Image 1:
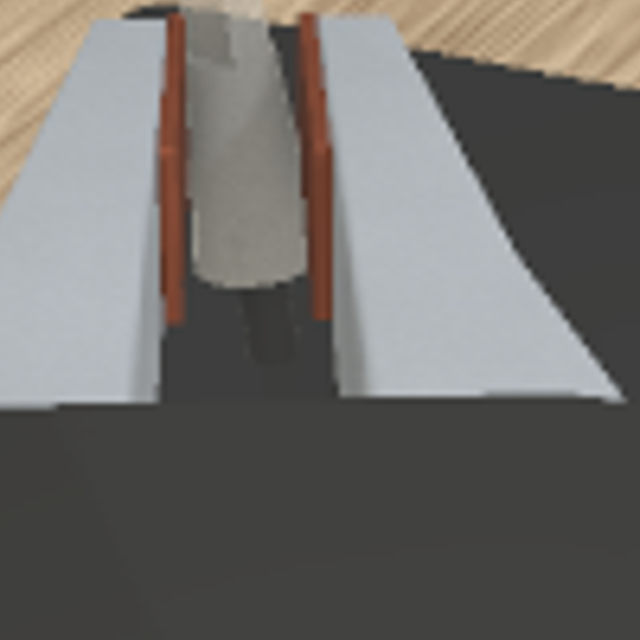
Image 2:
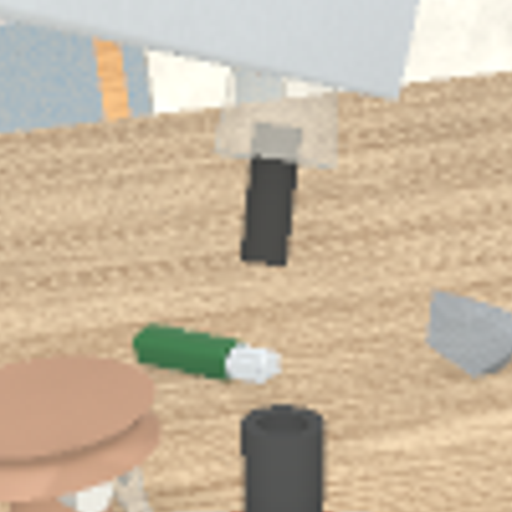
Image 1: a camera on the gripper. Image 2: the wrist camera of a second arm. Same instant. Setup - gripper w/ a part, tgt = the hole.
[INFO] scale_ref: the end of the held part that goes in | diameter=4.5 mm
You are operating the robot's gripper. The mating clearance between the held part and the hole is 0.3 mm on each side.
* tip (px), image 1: [274, 353]
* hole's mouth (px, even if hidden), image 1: [297, 467]
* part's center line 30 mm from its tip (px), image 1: [225, 33]
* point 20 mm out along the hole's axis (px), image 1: [299, 315]
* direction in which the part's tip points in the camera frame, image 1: [0.12, 0.92, 0.37]
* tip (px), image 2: [263, 264]
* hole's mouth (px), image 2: [283, 422]
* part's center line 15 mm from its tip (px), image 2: [281, 98]
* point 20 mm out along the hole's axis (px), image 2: [283, 223]
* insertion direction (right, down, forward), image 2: [-0.01, 0.85, 0.52]
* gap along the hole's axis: 0.0157 m
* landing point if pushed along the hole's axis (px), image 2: [264, 417]
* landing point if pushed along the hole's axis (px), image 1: [274, 471]

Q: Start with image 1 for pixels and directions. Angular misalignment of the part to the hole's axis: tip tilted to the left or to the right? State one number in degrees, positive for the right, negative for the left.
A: +8

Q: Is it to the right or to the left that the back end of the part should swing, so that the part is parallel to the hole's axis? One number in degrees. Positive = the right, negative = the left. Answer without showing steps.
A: +8

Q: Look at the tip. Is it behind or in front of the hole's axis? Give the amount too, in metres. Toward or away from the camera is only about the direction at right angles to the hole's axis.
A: in front, 0.0005 m

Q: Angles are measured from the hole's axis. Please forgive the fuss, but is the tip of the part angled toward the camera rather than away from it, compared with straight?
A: Yes

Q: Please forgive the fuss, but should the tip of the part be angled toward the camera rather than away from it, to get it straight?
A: No

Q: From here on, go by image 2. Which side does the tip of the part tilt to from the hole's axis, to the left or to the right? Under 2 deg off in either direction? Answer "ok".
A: left
